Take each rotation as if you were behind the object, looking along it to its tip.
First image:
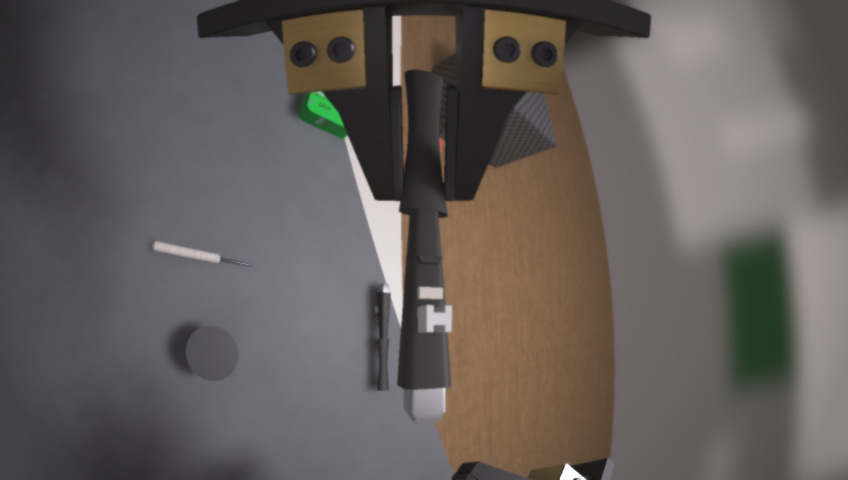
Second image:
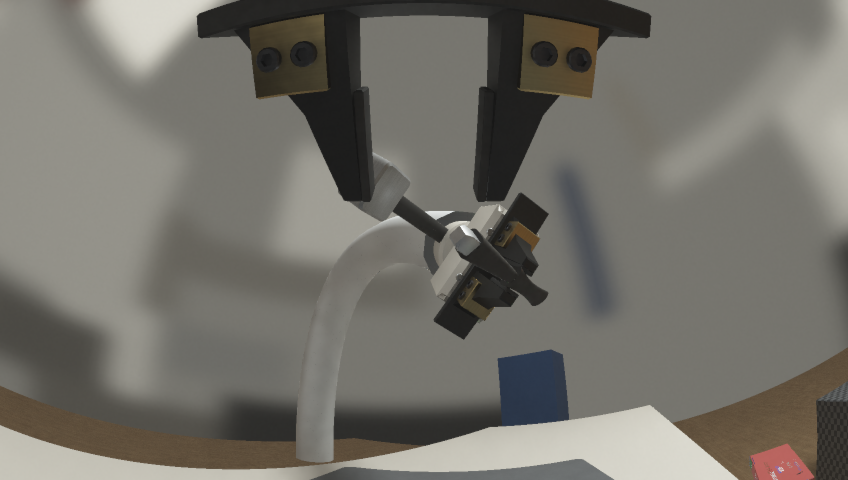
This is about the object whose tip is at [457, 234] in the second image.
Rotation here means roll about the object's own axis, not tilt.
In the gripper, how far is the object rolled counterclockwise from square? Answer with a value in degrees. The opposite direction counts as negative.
18.9
